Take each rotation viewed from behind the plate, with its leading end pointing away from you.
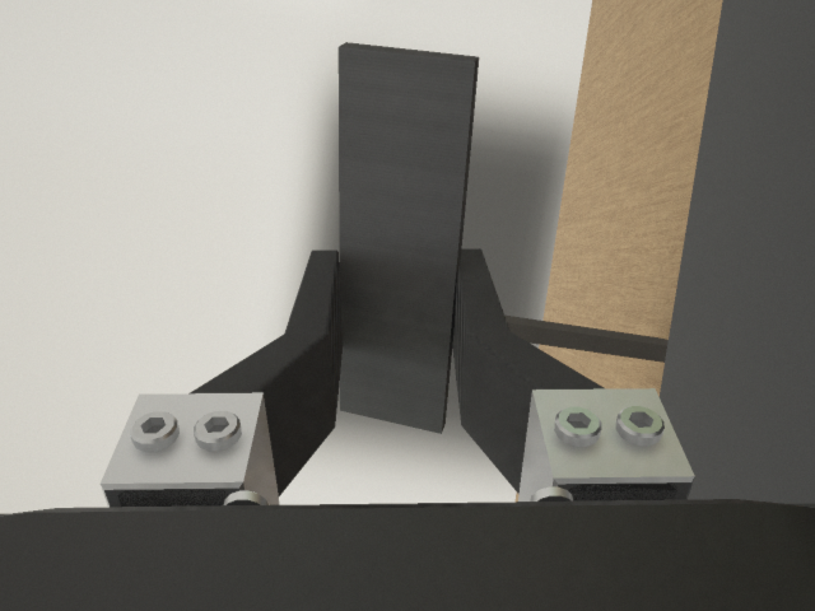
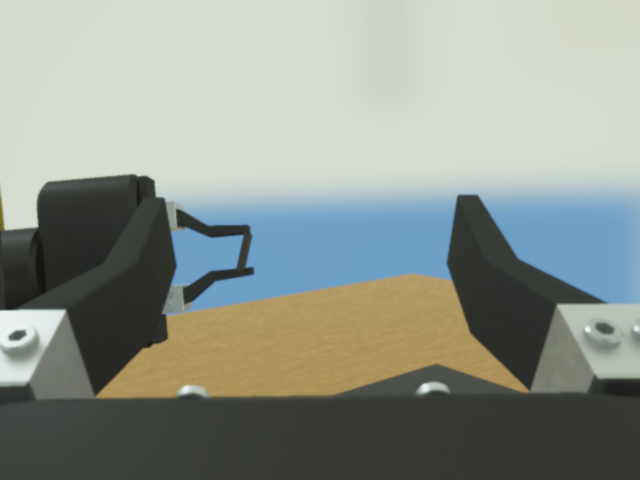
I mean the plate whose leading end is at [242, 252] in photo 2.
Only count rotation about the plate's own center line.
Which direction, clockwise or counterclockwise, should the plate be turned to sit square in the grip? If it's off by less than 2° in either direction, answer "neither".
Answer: Clockwise

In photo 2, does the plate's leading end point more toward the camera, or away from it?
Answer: Toward
